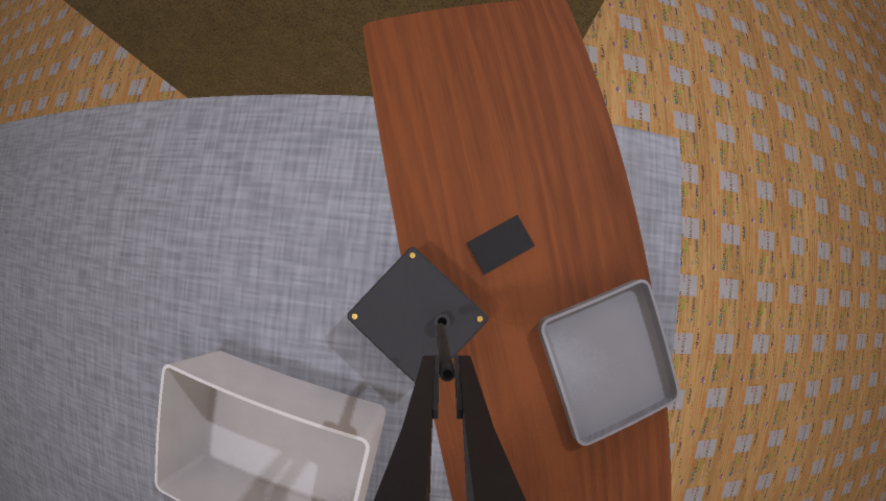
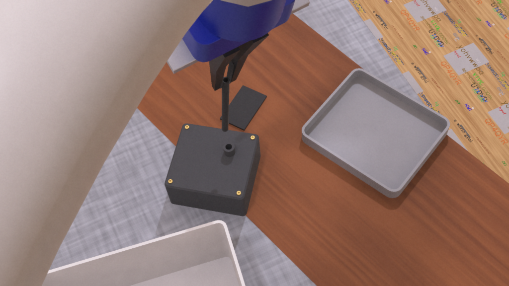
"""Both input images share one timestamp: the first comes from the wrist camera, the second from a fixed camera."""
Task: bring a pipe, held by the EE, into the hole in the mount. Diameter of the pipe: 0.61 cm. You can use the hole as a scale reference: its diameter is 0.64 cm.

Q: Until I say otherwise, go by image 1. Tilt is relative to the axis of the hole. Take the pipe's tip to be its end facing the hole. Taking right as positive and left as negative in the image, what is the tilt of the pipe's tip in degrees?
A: -2°
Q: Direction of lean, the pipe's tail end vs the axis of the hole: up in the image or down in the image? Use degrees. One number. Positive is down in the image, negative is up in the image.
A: 7
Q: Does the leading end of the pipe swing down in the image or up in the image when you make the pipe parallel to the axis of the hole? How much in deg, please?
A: down, 7°
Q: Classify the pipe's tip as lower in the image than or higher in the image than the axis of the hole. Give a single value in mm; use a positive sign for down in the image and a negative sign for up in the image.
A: 0.7
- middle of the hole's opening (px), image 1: [442, 321]
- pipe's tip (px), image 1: [440, 328]
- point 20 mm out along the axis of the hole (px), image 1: [442, 324]
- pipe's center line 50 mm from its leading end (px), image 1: [443, 351]
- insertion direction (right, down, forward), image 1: [0.00, 0.08, 1.00]
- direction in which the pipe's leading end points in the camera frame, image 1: [-0.04, -0.04, 1.00]
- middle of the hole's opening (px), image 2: [228, 146]
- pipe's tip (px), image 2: [224, 128]
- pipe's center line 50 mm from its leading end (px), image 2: [225, 101]
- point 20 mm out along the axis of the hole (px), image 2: [226, 135]
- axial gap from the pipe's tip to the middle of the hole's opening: 34.0 mm
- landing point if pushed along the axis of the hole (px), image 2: [228, 147]
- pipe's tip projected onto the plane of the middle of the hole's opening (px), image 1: [440, 323]
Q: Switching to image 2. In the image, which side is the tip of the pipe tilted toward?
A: Left
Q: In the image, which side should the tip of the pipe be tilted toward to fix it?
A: Right
